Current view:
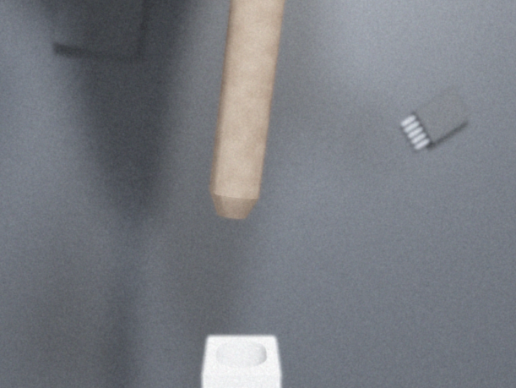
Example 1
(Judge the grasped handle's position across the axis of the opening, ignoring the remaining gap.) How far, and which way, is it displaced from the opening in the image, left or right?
2 mm left
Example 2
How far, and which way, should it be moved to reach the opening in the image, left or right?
2 mm right
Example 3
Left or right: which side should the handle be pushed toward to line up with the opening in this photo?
right
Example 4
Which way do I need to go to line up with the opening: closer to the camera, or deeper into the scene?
Deeper into the scene.
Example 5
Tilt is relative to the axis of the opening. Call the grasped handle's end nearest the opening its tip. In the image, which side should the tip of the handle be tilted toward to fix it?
Right
